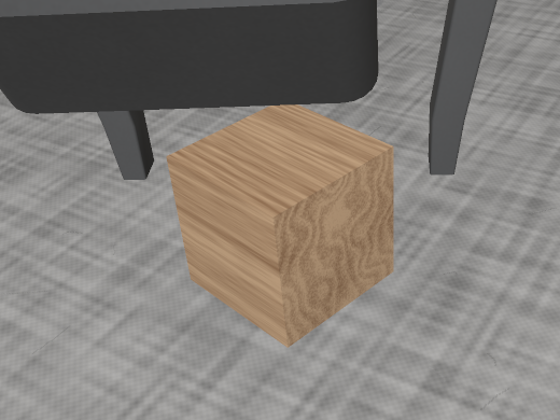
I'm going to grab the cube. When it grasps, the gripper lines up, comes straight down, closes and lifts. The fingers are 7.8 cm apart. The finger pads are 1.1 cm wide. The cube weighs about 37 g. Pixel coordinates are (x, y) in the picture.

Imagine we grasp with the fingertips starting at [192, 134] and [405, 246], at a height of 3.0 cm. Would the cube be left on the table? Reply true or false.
false
